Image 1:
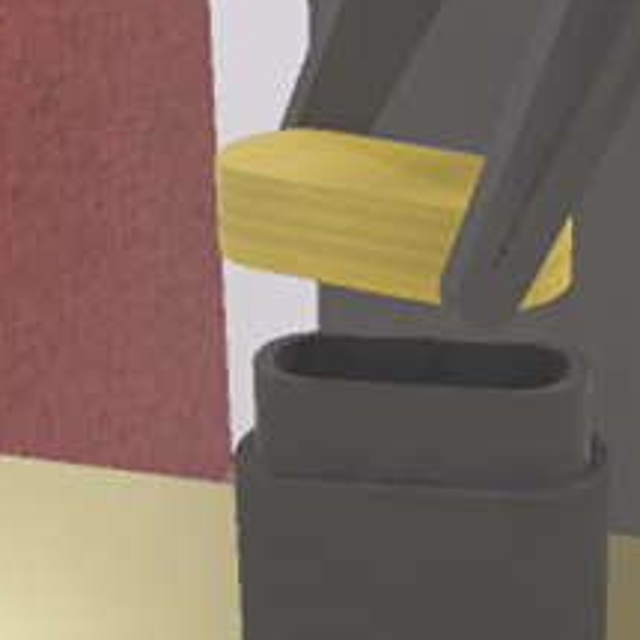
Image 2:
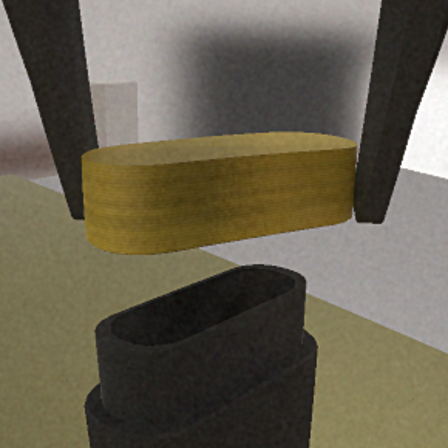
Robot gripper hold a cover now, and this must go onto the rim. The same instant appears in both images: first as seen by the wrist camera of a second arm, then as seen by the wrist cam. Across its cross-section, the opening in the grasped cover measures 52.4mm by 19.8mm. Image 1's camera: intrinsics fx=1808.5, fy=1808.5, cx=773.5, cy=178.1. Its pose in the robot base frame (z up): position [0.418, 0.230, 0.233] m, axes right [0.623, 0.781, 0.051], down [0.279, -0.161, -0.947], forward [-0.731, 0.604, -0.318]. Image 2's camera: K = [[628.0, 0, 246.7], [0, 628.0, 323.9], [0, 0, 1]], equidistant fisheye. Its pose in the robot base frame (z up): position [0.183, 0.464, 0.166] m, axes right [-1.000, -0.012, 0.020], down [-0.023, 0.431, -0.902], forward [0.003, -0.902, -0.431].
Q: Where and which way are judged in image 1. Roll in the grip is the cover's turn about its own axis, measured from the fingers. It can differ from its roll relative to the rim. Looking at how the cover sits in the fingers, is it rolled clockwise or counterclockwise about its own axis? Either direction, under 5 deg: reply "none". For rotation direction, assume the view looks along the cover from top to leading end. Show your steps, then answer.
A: Across its leading end, its midline runs from (237, 234) to (560, 294)
Square in the fingers, that would run from (310, 210) to (490, 324)
So it's rolled about 31° counterclockwise
So: Counterclockwise
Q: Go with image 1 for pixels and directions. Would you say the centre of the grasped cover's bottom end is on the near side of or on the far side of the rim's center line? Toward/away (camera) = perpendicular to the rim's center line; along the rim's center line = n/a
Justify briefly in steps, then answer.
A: Image 1: leading end at (393, 263), rim at (422, 361)
Image 2: leading end at (227, 222), rim at (209, 301)
Let g be the gap along the axis, d the offset away from image 1's camera, and s the offset to the right in image 1
s ≈ -4.1 mm
In image 1 it looks 14.8 mm out along the axis: 0.91 g + 0.41 d = 14.8
In image 2 it looks 3.5 mm across the axis (right is positive): 0.85 d - 0.52 s = 3.5
Solving: g = 15.5 mm, d = 1.6 mm
So: Far side
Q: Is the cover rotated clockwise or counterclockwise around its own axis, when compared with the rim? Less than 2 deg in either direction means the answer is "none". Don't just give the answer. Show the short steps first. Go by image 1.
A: Across its leading end, its midline runs from (237, 234) to (560, 294)
Matched to the rim, that would run from (211, 253) to (576, 273)
So it's rolled about 18° clockwise
So: Clockwise
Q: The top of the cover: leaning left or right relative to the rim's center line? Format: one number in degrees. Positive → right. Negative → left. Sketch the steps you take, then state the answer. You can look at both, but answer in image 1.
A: Leading end at (393, 263)
10 mm back along its center line: (392, 200)
If it were straight, that would be at (392, 200)
The difference has a component of 0.0 px right
At about 6.88 px/mm, that's 0.0 / 6.88 = 0.0 mm
Its top leans asin(0.0 / 10) = 0° that way
So: 0
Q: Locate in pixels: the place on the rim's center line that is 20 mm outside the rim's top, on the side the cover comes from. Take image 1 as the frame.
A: (421, 238)
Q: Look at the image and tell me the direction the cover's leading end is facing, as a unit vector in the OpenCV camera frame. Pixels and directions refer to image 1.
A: [-0.05, 0.95, 0.32]
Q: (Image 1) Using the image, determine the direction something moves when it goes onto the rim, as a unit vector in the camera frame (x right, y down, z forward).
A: [-0.05, 0.95, 0.32]
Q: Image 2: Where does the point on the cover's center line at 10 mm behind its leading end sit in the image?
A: (228, 171)
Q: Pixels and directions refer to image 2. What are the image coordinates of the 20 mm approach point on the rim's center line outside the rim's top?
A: (209, 203)
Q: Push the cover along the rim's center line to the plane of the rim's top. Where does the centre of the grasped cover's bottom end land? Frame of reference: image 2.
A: (226, 296)
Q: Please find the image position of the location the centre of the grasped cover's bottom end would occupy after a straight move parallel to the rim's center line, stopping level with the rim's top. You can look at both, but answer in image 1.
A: (395, 358)
